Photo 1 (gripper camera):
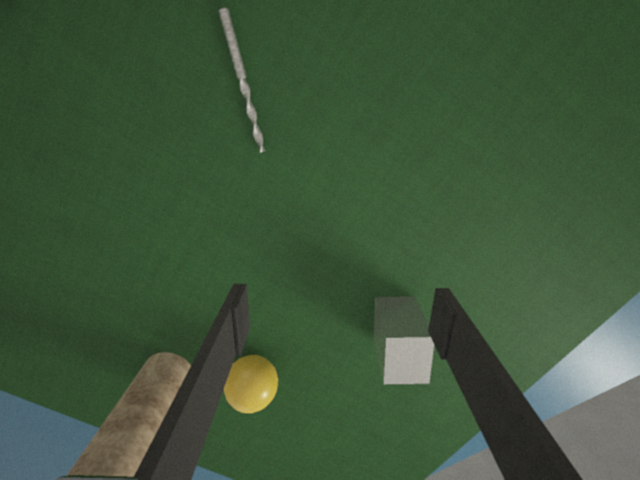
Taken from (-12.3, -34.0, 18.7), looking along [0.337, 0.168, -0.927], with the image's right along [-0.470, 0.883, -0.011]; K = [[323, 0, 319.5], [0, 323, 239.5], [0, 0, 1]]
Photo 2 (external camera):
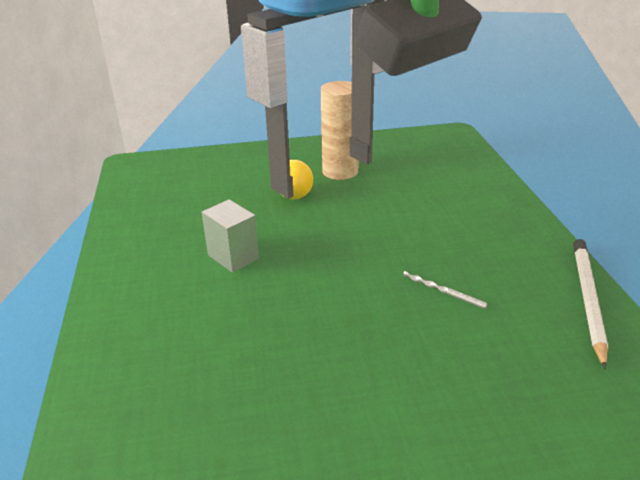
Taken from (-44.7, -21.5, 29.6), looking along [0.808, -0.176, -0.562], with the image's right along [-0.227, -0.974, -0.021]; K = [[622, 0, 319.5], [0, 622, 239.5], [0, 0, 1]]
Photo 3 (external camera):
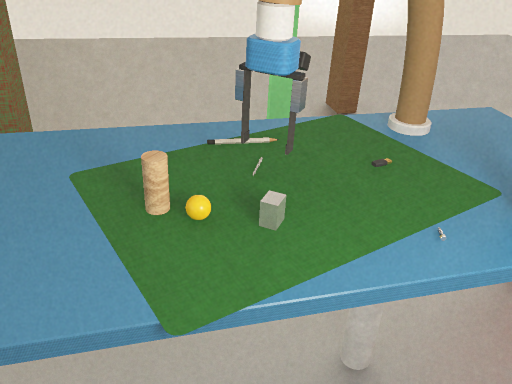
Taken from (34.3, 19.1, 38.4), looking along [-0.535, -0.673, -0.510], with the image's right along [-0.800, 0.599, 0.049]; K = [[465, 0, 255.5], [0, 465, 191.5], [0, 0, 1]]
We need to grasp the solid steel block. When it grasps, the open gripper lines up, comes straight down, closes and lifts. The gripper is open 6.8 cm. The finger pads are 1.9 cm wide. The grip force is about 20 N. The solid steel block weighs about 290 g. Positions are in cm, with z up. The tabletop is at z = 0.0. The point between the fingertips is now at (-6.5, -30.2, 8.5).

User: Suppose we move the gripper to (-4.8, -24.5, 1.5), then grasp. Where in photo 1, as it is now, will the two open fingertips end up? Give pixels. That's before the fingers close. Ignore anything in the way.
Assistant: (346, 299) and (455, 302)

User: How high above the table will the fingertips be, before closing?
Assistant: 1.5 cm

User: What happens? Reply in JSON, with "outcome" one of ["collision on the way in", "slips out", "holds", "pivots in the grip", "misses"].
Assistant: {"outcome": "holds"}
